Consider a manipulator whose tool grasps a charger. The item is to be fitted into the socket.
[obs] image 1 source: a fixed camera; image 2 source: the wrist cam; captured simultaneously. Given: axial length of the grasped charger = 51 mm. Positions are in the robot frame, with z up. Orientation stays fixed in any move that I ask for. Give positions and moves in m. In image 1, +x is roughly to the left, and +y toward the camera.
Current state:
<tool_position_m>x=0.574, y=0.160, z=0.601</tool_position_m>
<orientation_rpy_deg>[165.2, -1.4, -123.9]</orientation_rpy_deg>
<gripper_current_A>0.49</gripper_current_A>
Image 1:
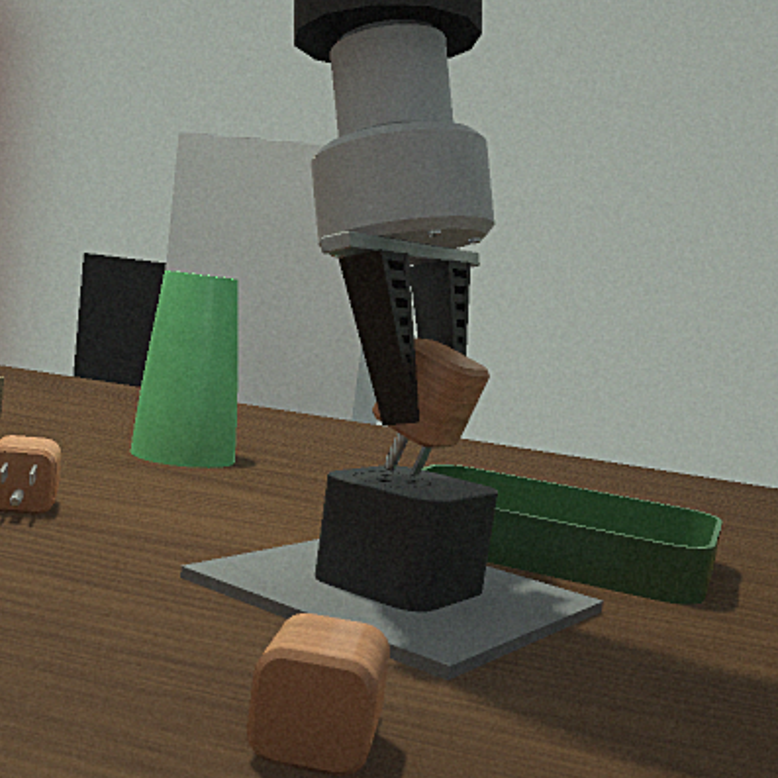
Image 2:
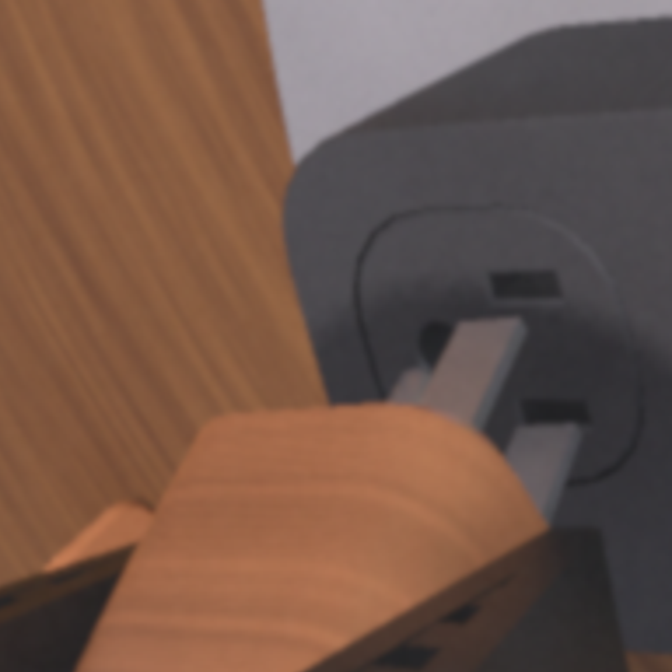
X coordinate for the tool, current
0.574
